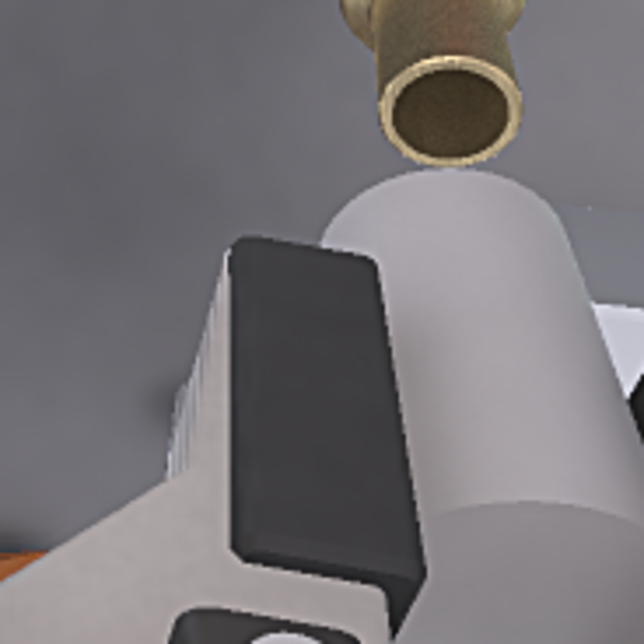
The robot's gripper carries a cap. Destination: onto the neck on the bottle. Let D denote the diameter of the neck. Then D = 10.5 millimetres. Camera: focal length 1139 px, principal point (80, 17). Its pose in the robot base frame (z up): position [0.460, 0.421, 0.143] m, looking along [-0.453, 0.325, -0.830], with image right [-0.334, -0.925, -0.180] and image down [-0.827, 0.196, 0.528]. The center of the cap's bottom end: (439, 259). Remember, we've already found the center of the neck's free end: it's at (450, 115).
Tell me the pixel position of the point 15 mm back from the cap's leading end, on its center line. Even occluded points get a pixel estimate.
(483, 453)

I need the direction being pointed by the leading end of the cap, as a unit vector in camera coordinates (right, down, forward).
[0.11, -0.53, 0.84]

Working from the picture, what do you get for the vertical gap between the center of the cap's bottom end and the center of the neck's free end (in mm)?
15.1 mm

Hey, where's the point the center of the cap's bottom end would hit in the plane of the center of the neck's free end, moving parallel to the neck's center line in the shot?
(423, 121)

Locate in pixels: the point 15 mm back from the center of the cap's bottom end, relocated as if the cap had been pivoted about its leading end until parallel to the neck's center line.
(462, 451)

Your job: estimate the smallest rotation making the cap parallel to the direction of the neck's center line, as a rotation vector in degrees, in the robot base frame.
[-4, 1, 0]

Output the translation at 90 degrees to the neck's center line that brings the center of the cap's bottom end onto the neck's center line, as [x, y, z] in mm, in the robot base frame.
[0.2, -2.0, 0.0]

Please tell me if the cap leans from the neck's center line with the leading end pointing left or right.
Left

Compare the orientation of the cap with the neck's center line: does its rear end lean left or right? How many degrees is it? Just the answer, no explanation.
Right, 4 degrees

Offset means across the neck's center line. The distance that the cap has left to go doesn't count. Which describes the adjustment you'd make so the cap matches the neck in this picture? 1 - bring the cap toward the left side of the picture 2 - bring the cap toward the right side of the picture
2

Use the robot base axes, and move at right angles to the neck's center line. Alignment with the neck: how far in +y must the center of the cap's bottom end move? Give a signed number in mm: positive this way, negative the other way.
-2.0
